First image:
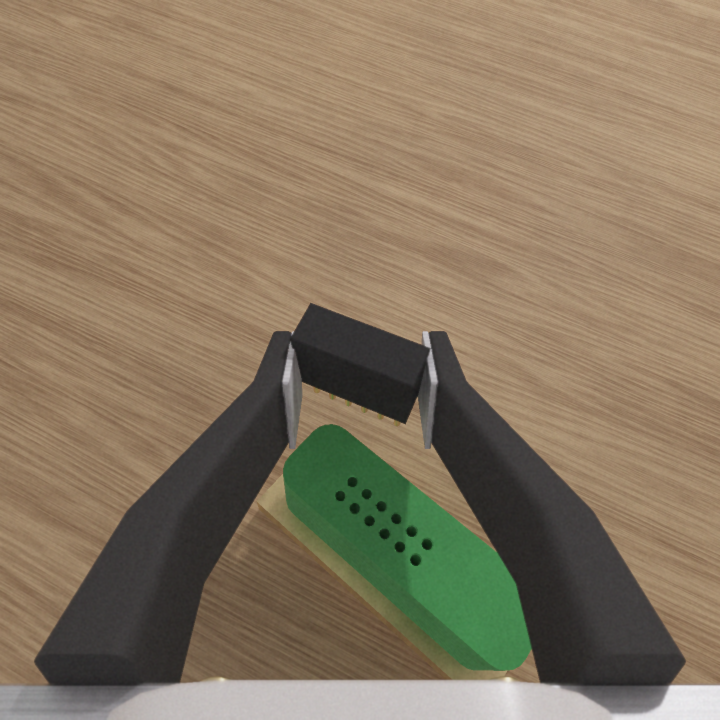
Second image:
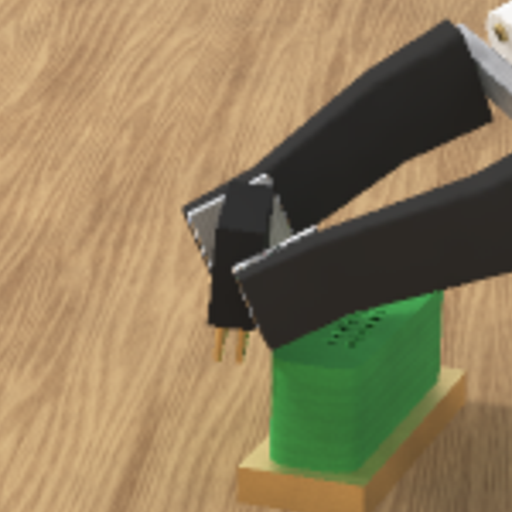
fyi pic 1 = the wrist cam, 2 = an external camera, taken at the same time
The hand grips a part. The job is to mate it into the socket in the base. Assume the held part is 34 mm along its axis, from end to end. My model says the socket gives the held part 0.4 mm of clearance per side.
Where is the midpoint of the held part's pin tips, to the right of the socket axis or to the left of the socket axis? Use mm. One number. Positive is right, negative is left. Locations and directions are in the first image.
-15.7
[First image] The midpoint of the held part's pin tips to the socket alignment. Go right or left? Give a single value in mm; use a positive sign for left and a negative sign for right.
-15.7
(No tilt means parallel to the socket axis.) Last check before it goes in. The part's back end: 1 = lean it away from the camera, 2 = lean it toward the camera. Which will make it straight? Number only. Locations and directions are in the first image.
1
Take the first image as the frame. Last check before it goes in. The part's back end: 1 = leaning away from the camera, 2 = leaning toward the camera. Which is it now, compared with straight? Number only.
2
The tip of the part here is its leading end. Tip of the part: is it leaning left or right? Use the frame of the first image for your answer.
Right.
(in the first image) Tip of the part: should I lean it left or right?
Left.
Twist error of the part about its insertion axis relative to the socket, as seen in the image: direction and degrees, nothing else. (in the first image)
counterclockwise 16°
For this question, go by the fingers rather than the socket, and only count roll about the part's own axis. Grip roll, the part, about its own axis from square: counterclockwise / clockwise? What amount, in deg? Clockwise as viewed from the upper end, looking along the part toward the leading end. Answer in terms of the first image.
24 degrees clockwise
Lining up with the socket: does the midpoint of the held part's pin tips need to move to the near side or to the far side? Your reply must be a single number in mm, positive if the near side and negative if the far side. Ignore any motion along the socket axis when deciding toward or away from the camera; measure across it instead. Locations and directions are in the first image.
30.9
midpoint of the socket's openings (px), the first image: [383, 519]
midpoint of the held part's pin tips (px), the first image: [359, 398]
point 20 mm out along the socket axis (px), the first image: [393, 498]
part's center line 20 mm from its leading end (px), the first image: [359, 368]
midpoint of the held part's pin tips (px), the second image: [232, 340]
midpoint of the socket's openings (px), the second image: [356, 326]
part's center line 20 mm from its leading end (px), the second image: [240, 261]
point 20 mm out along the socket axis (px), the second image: [359, 248]
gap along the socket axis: 2.0 mm
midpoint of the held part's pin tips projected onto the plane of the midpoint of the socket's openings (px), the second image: [232, 347]
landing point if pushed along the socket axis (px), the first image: [359, 401]
